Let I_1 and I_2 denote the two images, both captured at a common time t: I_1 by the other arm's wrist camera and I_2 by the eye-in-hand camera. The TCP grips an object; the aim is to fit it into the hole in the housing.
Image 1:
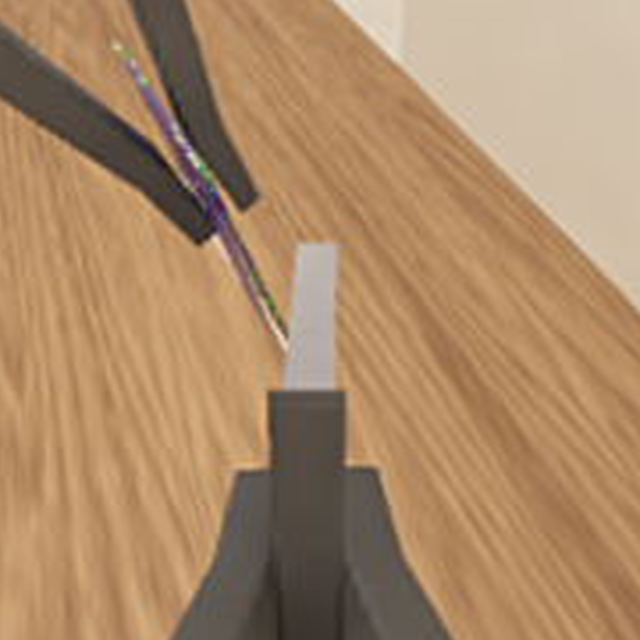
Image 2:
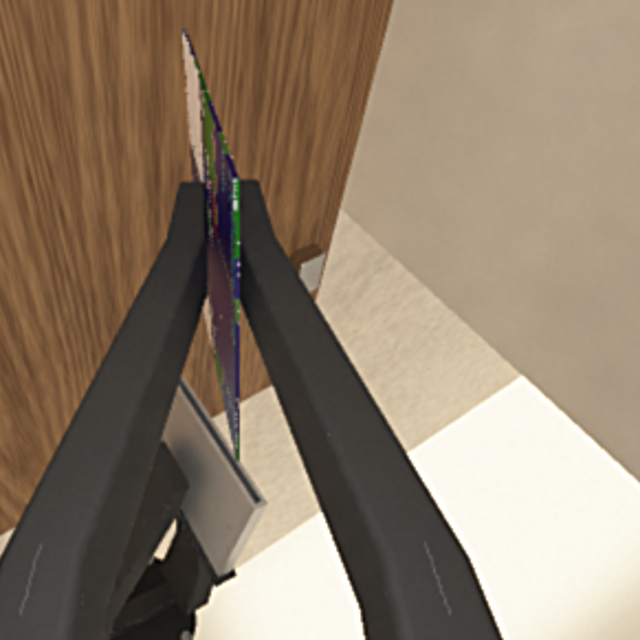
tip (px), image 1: [277, 317]
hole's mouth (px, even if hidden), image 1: [317, 428]
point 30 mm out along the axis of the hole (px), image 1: [322, 326]
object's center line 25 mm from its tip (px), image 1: [239, 257]
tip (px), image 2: [217, 368]
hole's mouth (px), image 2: [207, 424]
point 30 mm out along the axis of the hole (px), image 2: [235, 355]
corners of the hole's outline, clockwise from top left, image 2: [162, 360], [168, 359], [261, 500], [255, 503]
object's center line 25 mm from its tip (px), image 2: [214, 309]
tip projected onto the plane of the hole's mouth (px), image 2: [190, 436]
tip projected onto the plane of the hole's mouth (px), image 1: [266, 416]
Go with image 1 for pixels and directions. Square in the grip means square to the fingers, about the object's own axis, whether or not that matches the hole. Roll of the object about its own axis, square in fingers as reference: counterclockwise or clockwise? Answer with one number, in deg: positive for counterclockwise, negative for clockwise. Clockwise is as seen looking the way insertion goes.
10
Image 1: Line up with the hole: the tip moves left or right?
right
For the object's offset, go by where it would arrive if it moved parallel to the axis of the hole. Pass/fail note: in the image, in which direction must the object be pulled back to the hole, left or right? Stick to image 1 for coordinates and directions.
Right
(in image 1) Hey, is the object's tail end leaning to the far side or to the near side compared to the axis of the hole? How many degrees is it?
far side, 3°
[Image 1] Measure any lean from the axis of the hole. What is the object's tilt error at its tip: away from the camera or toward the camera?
The tip is off by 3° toward the camera.
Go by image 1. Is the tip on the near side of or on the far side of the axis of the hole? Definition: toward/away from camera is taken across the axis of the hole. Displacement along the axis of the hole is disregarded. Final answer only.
near side
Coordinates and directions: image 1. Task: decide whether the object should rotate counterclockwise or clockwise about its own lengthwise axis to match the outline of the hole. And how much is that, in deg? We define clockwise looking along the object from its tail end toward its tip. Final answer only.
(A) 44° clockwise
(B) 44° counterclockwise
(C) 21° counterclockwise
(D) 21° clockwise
C
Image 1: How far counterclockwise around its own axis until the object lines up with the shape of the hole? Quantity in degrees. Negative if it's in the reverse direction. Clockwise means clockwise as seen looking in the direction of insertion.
21
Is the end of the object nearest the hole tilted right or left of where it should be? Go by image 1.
right
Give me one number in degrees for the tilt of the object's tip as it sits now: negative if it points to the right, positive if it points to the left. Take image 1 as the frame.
-20°
